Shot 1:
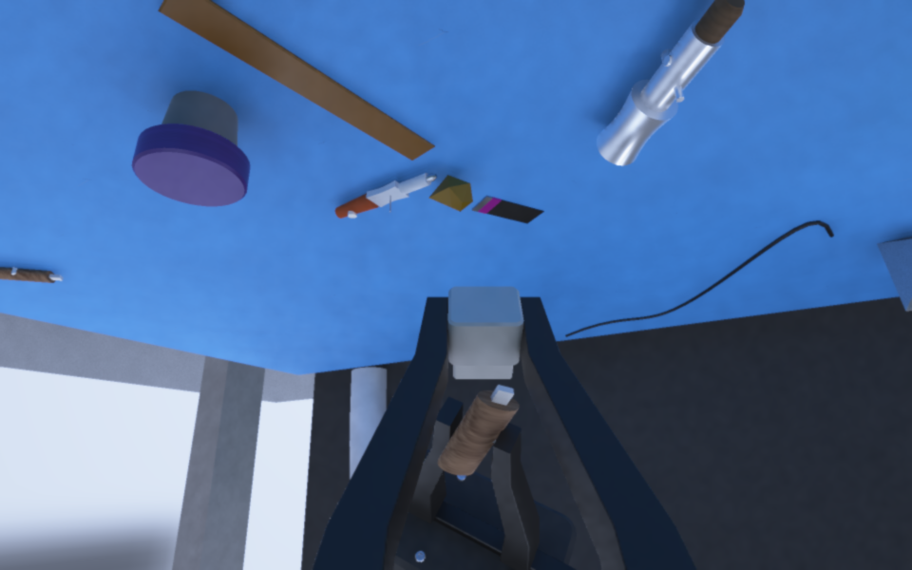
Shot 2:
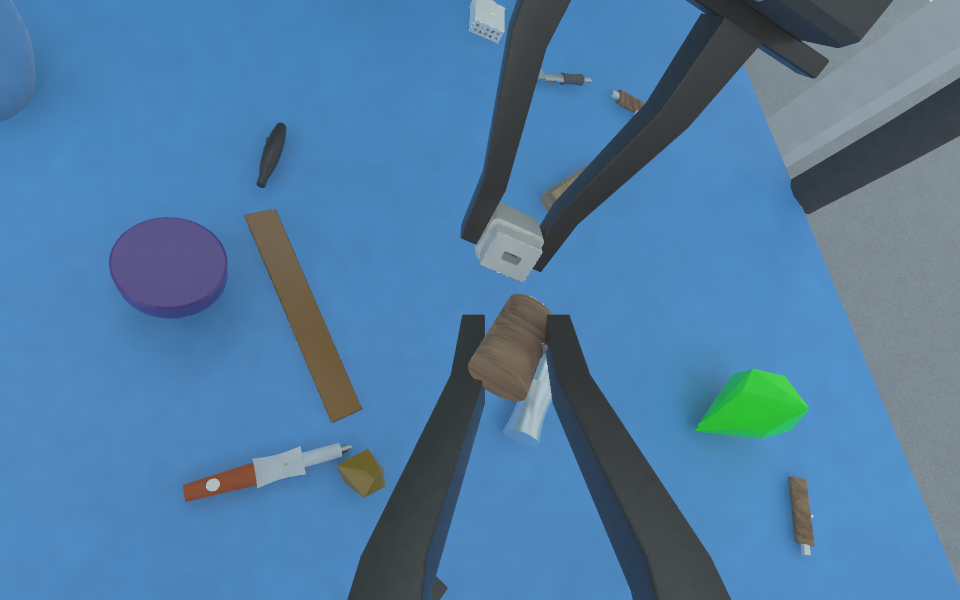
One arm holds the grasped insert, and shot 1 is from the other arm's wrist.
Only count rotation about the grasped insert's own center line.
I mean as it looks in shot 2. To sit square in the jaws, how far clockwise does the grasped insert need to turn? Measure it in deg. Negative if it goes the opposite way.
-27.8

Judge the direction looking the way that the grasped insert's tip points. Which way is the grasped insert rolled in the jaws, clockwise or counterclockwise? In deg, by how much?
clockwise, 27.8°

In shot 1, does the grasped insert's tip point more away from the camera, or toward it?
toward
